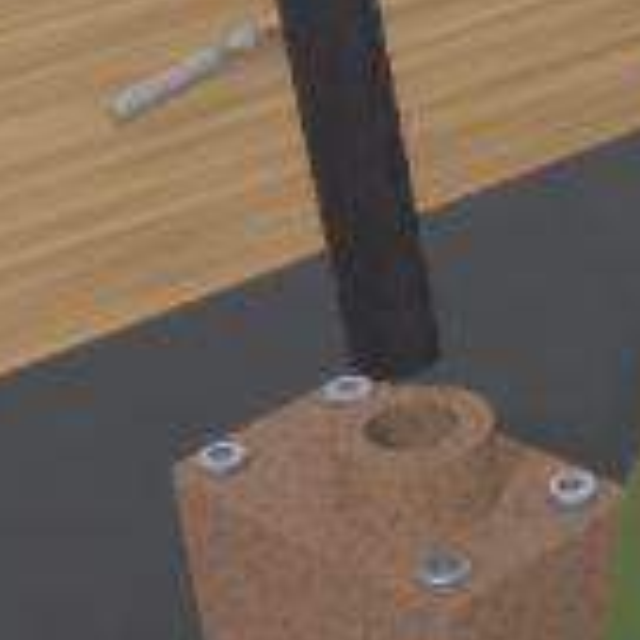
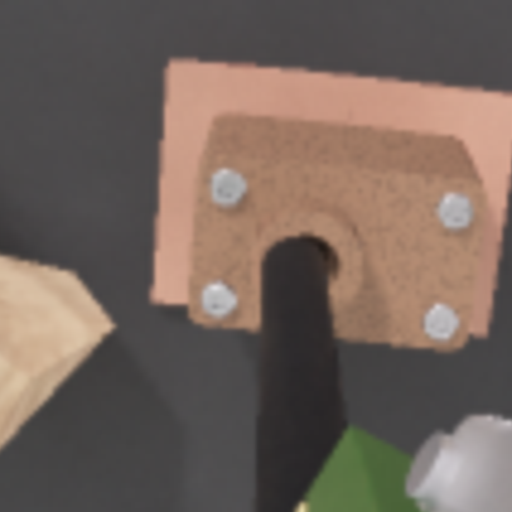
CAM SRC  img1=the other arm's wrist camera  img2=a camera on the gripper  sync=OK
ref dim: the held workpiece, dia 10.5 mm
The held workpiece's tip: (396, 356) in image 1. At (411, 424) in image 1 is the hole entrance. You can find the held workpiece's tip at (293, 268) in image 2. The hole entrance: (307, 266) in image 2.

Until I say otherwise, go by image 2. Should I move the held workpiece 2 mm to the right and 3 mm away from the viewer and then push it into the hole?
No. Swing the held workpiece's tail end 3 degrees away from the viewer, pivoting on its tip. Then make that move, and slide it straight in.
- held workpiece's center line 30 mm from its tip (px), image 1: (348, 112)
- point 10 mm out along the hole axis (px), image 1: (401, 349)
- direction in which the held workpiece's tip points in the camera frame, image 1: [0.14, 0.87, 0.48]
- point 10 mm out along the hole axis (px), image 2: (306, 284)
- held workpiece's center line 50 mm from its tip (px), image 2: (298, 363)
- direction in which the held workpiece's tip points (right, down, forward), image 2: [0.08, -0.43, 0.90]
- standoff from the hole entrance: 11 mm
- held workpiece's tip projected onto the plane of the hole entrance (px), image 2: (294, 248)
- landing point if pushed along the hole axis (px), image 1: (407, 441)
